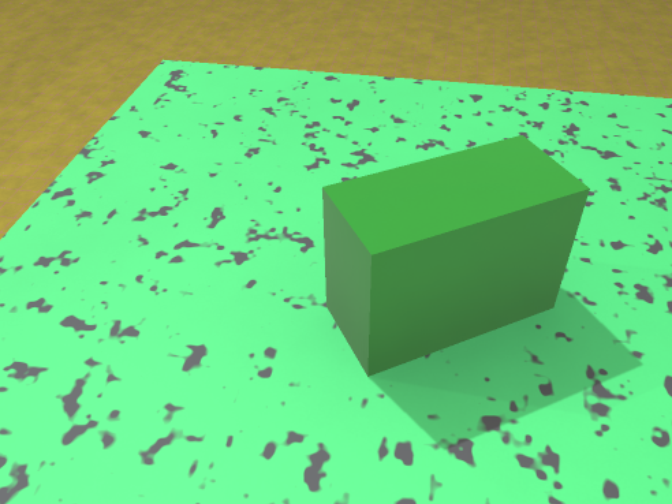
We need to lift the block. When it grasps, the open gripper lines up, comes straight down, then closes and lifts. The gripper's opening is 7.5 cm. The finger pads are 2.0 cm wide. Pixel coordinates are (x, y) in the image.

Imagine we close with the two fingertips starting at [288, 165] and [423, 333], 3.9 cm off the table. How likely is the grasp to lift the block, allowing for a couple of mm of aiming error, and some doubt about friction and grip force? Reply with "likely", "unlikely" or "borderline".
likely
